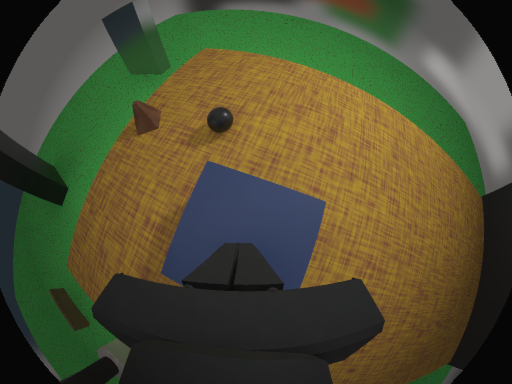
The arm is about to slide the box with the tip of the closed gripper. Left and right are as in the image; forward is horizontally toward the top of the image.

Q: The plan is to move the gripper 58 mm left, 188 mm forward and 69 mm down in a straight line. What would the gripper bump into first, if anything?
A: Nothing
